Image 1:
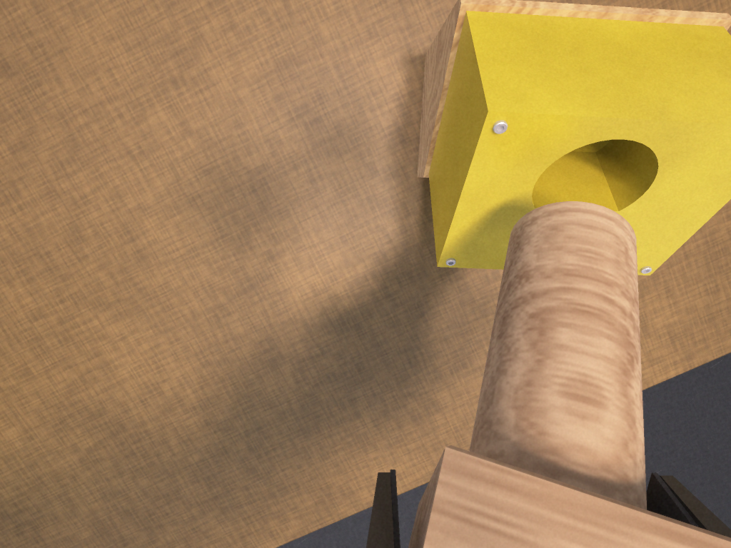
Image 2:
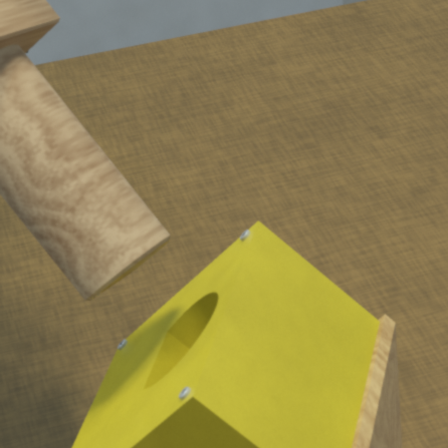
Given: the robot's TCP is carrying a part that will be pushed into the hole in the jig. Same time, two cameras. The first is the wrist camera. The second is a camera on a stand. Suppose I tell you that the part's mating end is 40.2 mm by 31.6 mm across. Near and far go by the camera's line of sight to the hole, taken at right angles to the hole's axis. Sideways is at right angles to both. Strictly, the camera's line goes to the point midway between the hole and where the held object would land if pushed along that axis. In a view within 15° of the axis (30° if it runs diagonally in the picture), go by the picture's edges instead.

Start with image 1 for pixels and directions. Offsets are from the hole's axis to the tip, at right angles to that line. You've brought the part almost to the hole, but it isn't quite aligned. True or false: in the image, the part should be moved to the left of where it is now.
False

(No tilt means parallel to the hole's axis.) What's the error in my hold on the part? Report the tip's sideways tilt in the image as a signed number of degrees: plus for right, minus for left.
13°

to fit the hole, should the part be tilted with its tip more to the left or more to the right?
left

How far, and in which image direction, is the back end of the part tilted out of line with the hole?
13° to the left

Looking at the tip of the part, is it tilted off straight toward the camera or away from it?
Away

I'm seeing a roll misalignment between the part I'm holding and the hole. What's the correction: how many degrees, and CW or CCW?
4° CW
